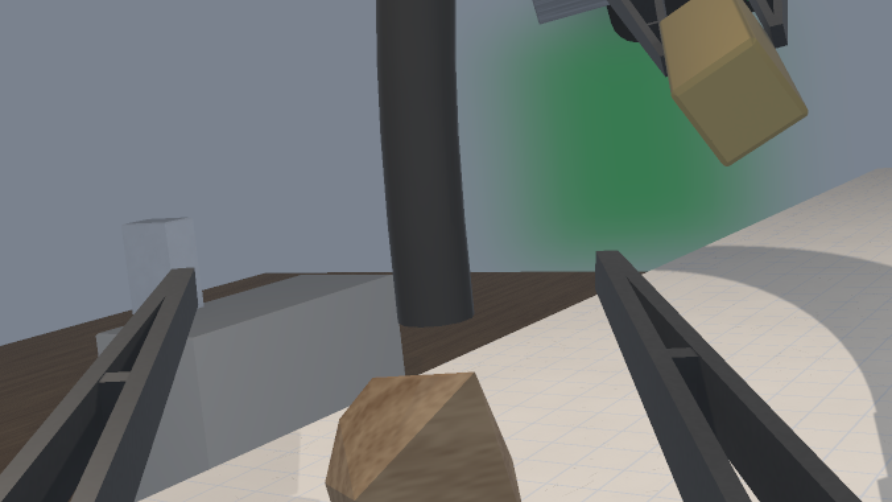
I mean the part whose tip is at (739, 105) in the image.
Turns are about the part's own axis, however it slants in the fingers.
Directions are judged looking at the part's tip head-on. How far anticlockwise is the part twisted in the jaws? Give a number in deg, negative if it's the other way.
21

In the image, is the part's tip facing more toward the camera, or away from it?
Toward

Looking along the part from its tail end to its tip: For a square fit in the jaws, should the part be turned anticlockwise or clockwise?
Anticlockwise
